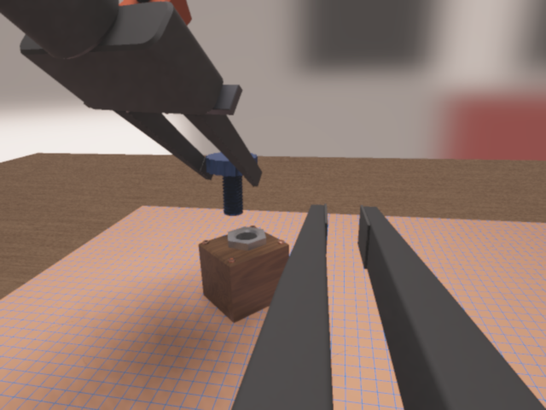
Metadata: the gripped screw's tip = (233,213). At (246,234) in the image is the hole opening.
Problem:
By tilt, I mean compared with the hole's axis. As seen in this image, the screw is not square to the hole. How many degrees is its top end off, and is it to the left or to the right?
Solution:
2 degrees, to the right
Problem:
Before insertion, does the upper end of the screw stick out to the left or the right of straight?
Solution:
right
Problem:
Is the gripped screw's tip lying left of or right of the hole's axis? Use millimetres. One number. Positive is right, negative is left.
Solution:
-11
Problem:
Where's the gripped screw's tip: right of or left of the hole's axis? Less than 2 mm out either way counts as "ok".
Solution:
Left
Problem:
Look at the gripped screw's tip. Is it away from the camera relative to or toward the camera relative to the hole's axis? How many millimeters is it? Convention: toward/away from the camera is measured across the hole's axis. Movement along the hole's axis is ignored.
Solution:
Can't tell exactly from this view: probably between 13 mm away and 23 mm away. A closer look or another angle would help.
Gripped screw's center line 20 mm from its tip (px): (232,193)
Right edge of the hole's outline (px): (257,233)
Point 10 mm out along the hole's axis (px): (245,225)
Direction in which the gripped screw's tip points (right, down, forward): [-0.01, 0.95, 0.32]
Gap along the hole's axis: 16 mm
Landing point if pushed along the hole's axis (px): (234,228)
